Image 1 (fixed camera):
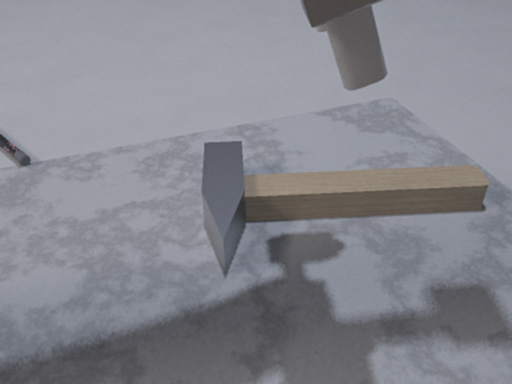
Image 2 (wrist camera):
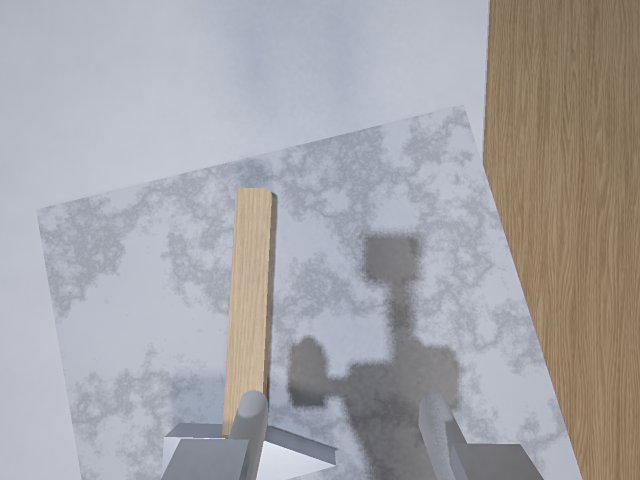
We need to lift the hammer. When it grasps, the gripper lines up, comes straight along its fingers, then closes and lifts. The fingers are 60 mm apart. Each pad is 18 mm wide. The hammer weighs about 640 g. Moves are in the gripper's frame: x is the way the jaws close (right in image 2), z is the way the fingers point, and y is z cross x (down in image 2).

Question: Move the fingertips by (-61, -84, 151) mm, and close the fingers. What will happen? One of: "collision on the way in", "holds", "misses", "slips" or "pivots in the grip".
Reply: misses

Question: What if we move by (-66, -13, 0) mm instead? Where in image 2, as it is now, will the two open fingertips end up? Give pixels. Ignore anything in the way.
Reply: (99, 376) and (251, 379)

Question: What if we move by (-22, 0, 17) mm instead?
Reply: (223, 384) and (360, 387)
